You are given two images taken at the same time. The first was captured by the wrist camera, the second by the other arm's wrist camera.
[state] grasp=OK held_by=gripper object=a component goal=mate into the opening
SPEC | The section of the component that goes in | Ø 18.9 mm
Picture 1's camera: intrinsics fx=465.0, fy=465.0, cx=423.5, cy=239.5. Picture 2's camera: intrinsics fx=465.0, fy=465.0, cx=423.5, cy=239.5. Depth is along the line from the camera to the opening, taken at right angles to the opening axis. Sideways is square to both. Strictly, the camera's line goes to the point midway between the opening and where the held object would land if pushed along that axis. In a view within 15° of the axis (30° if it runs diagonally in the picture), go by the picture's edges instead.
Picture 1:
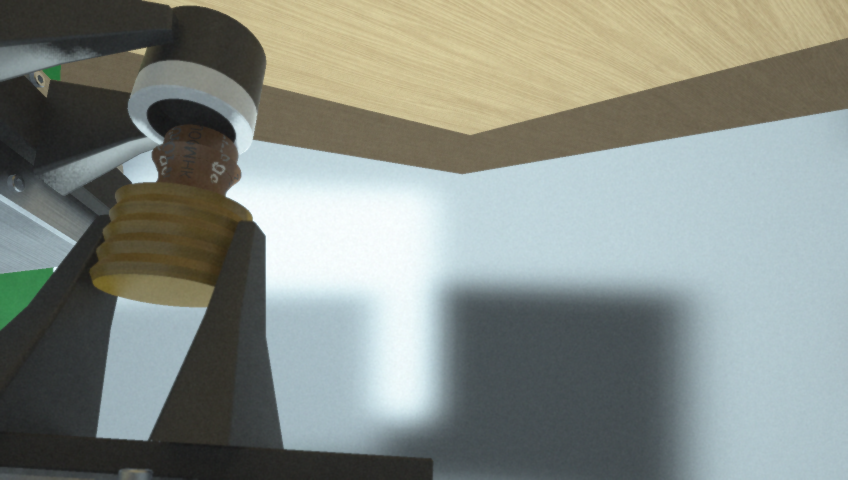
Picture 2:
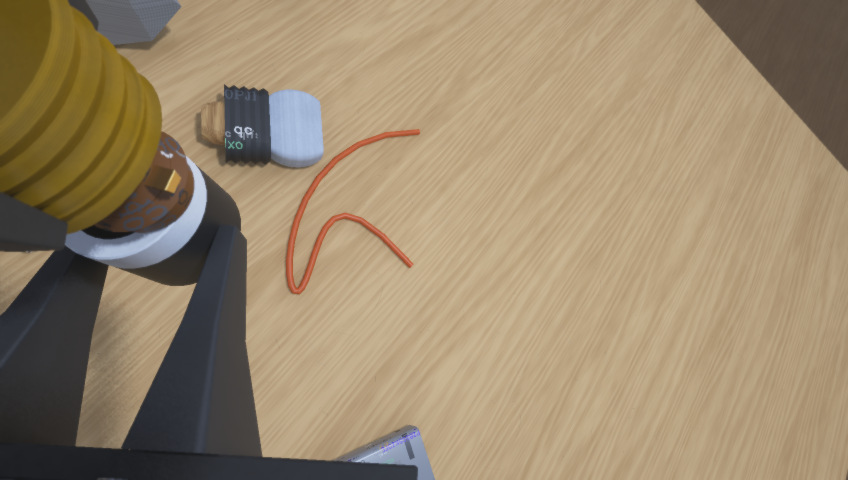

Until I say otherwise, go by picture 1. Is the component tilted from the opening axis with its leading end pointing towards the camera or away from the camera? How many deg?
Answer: 1 deg towards
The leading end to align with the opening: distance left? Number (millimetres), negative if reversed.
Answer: 3.5
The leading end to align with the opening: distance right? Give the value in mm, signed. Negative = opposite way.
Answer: -3.5
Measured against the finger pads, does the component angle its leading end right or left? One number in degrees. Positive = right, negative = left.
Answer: -3
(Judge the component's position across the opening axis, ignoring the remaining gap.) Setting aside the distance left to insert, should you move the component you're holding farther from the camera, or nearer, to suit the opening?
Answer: Nearer
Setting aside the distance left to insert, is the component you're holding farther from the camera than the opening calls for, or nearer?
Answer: Farther
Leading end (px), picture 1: (203, 145)
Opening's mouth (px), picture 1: (192, 127)
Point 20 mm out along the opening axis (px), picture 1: (176, 192)
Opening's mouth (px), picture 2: (118, 191)
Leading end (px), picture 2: (152, 191)
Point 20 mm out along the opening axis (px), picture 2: (42, 145)
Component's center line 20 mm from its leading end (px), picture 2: (83, 147)
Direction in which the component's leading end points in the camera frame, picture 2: [0.03, 0.28, 0.96]
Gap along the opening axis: 0.2 mm
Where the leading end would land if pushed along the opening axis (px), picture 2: (153, 192)
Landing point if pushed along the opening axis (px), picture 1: (203, 144)
